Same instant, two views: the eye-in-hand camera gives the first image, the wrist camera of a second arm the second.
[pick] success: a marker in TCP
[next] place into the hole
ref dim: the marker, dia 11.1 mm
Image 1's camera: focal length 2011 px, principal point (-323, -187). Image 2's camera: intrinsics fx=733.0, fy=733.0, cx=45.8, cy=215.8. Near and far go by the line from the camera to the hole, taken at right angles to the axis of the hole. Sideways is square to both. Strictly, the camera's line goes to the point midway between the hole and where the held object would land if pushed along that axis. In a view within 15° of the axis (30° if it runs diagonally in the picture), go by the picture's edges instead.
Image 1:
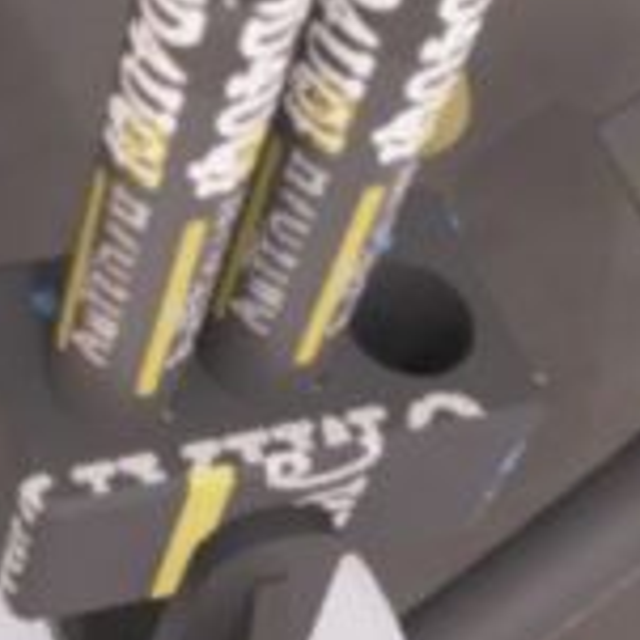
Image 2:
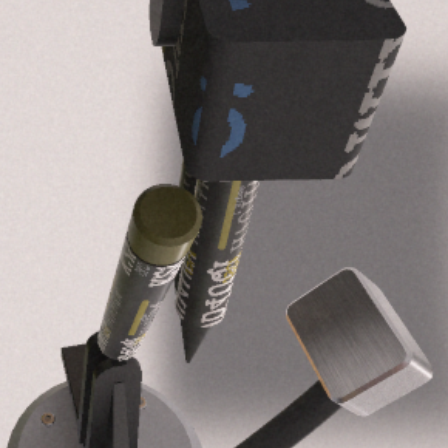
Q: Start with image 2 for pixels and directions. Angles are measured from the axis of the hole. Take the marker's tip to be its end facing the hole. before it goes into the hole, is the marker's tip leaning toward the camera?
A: yes
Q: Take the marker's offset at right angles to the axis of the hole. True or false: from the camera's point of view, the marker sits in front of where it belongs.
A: True
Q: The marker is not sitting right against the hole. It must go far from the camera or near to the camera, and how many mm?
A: Far from the camera, by 6.9 mm.
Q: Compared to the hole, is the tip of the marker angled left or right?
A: Right.
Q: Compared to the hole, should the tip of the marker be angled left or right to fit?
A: Left.
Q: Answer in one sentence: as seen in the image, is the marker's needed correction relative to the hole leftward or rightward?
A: Its needed correction is rightward.
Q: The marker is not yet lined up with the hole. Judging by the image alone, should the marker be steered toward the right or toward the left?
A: Toward the right
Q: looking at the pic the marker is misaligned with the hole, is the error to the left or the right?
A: to the left
